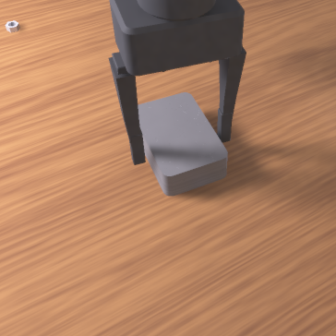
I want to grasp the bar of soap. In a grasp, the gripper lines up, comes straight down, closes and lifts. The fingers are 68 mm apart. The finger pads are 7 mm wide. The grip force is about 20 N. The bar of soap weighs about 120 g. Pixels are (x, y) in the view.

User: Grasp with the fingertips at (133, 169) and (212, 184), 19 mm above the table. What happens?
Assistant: It slips out as the fingers close.
